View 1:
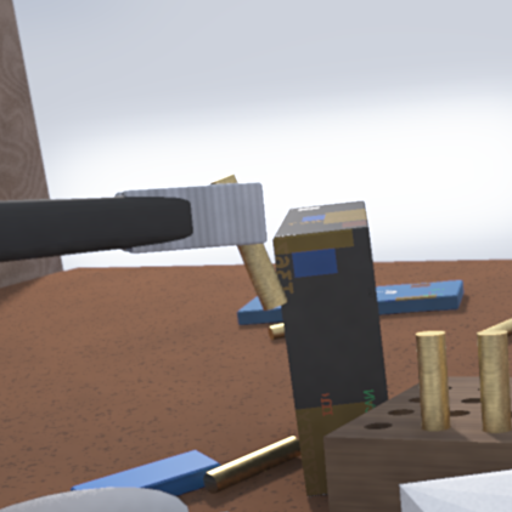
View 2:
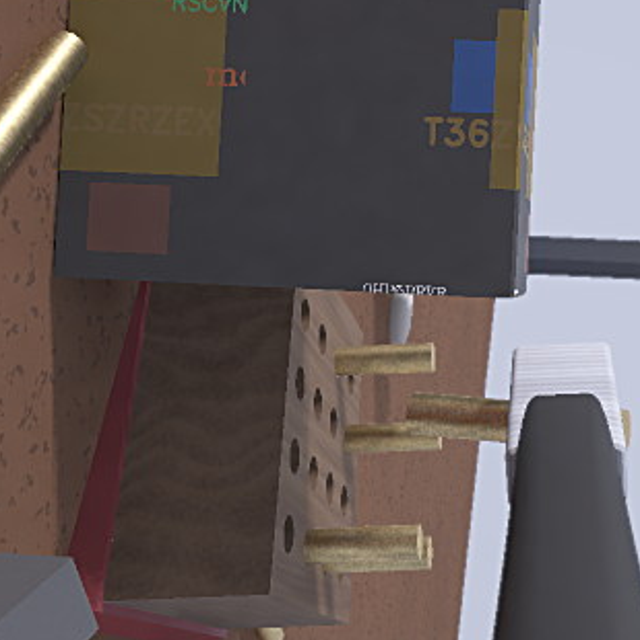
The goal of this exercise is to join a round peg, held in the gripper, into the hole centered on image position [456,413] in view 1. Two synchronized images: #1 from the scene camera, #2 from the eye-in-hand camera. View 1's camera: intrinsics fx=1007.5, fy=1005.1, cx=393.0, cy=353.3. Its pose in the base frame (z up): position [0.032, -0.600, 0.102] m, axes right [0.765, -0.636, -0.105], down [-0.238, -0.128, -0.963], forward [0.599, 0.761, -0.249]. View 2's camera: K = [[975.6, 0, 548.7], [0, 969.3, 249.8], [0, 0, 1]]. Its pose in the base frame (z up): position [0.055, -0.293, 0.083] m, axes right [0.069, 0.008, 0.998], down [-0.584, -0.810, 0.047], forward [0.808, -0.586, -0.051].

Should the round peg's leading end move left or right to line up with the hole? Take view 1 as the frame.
Right

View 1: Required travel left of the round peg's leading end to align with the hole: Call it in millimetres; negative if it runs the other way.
-40.0

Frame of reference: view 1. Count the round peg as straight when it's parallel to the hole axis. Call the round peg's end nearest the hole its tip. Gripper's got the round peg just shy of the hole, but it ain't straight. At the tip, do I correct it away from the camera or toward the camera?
Toward

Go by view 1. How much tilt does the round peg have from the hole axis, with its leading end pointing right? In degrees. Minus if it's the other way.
+17.2

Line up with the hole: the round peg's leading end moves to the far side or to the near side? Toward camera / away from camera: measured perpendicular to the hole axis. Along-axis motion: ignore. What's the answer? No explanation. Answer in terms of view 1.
Near side

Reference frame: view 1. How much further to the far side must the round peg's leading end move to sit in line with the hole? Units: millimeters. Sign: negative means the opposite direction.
-16.3
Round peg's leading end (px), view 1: [275, 305]
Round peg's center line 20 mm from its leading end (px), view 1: [242, 227]
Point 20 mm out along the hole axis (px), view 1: [451, 326]
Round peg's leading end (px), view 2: [414, 412]
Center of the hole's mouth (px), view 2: [313, 473]
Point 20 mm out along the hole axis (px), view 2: [418, 468]
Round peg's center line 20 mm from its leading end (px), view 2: [542, 424]
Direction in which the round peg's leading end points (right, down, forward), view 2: [-0.95, -0.03, 0.30]
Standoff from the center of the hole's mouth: 25.8 mm
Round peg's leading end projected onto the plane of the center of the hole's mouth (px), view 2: [241, 420]
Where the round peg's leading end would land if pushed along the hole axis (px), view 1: [284, 411]

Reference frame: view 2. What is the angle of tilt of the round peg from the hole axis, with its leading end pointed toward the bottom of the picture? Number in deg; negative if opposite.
-7.5

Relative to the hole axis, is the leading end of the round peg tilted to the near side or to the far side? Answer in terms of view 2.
Far side

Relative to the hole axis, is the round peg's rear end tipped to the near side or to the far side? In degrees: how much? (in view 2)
16.2 deg to the near side
